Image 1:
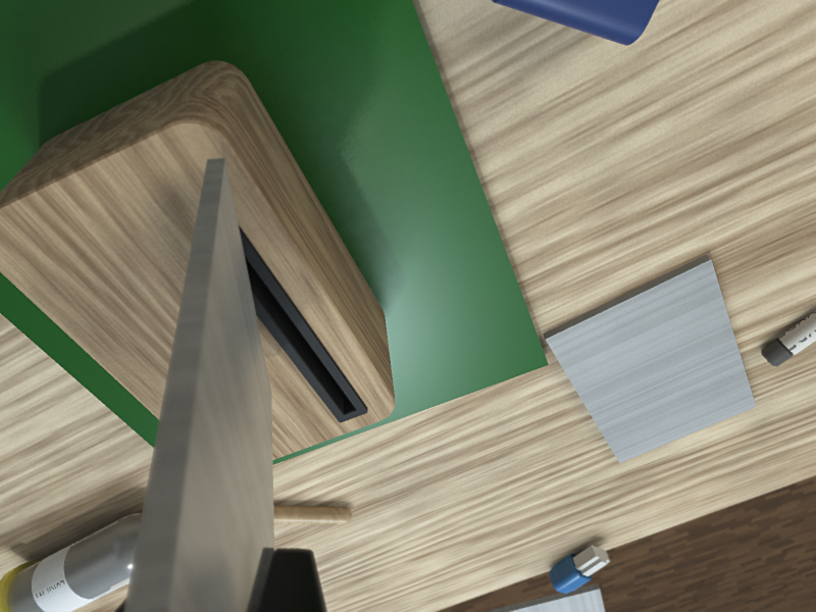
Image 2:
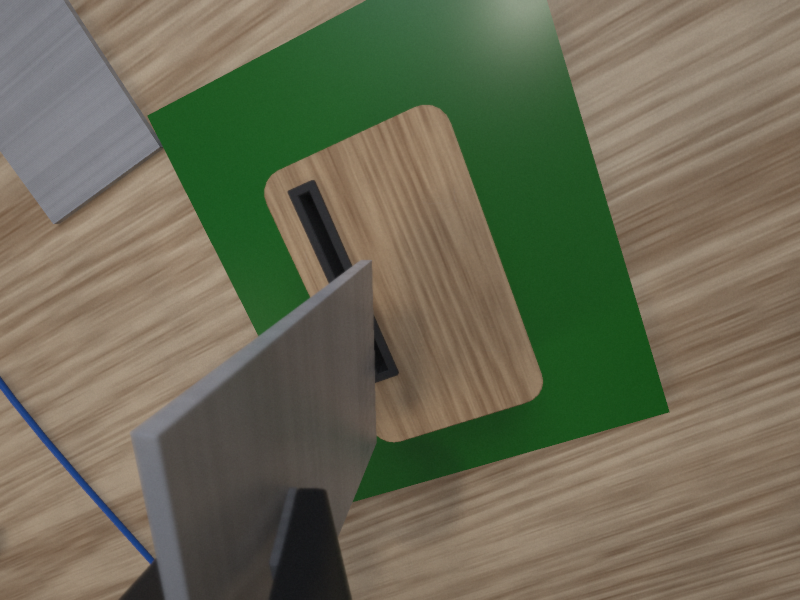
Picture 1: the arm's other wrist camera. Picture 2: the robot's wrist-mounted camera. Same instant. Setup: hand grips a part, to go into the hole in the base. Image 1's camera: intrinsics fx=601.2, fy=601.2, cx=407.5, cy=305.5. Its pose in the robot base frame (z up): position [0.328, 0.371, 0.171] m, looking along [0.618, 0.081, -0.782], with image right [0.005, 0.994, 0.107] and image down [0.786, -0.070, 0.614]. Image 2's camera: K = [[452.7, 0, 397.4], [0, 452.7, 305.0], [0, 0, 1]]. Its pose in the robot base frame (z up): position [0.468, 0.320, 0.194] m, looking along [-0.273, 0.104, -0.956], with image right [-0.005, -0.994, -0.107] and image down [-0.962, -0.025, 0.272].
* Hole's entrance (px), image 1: [295, 338]
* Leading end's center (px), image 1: [243, 291]
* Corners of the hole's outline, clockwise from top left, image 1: [218, 247], [233, 240], [355, 410], [344, 414]
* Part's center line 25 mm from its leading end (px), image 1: [241, 362]
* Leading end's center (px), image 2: [369, 356]
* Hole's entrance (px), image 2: [345, 287]
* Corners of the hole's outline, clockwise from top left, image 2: [298, 196], [309, 191], [388, 370], [378, 373]
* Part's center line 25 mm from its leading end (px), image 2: [347, 392]
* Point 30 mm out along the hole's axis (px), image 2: [321, 312]
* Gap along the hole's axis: 7.4 mm
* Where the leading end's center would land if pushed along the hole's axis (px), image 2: [373, 348]
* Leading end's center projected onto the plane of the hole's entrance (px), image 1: [247, 273]
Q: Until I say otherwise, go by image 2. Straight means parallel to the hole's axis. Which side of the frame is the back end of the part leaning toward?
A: Left
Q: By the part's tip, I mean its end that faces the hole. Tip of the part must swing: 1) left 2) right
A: 1
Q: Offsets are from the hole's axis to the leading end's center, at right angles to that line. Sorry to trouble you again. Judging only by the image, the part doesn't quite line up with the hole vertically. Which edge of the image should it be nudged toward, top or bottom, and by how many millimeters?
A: Top, 21.8 mm
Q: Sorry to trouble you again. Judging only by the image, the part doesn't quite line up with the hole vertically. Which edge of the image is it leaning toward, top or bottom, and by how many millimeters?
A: Bottom, 21.8 mm
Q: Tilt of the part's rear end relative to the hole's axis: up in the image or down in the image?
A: Down
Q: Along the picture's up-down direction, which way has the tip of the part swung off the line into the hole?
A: Upward
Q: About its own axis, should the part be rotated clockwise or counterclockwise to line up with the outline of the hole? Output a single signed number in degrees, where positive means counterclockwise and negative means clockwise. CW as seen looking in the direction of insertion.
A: 22
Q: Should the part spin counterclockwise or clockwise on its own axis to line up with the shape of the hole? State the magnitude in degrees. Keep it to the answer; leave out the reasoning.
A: Counterclockwise, 22°
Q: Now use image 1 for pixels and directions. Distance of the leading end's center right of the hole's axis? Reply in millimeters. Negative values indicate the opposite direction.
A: -13.7
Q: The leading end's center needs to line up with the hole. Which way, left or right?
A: Right
